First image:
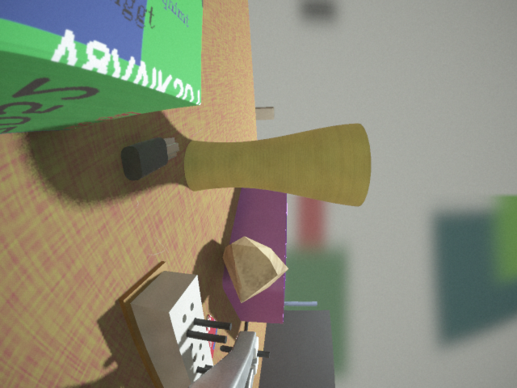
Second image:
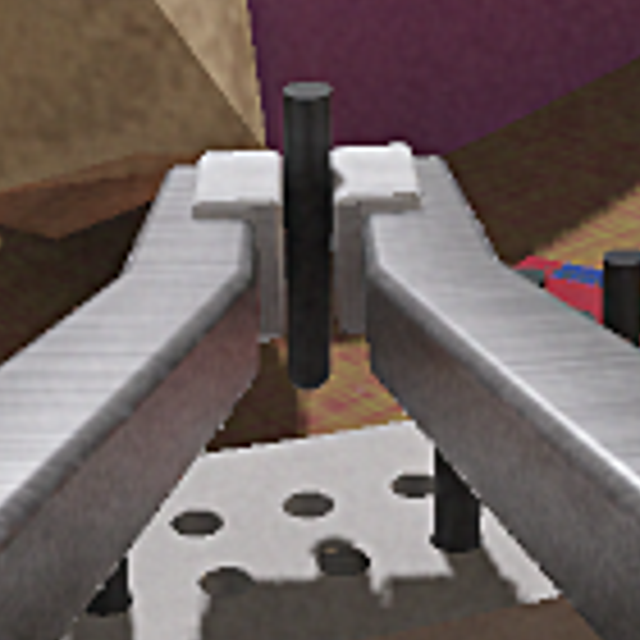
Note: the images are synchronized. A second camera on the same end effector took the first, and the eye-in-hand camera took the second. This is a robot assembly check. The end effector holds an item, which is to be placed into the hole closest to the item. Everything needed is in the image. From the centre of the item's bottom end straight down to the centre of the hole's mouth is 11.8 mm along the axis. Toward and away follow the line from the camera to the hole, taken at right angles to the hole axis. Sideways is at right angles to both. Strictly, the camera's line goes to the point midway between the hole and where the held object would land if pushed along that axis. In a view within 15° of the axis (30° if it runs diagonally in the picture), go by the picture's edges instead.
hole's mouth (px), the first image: [200, 346]
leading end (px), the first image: [219, 347]
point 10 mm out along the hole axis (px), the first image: [215, 349]
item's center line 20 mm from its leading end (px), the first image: [251, 352]
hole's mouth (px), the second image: [308, 504]
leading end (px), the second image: [308, 387]
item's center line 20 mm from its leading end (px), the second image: [308, 201]
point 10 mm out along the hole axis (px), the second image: [306, 417]
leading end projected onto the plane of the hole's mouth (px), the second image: [310, 490]
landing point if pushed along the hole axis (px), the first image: [202, 345]
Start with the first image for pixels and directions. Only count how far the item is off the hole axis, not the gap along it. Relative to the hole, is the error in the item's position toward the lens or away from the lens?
Away from the lens
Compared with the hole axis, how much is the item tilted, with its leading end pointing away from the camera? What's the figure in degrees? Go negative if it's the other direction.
2
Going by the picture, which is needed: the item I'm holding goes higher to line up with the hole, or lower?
lower
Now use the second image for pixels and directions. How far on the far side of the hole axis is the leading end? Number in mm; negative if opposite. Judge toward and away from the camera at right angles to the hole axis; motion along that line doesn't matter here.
3
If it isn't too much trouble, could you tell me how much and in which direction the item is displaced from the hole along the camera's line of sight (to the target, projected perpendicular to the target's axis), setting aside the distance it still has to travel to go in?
3 mm away from the camera
